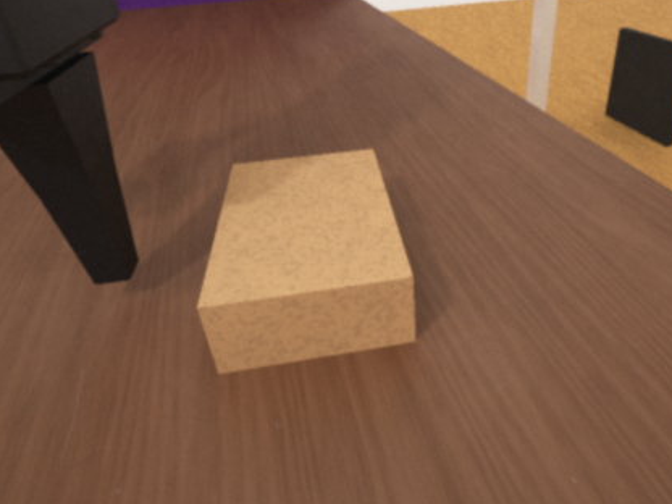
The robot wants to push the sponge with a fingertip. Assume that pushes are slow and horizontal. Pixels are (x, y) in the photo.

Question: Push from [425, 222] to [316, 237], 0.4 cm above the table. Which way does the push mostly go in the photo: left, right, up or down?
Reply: left

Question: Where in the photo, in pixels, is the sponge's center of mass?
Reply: [310, 239]

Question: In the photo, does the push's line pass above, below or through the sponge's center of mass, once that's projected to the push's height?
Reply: Above it

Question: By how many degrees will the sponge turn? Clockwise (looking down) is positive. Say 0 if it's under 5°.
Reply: -16
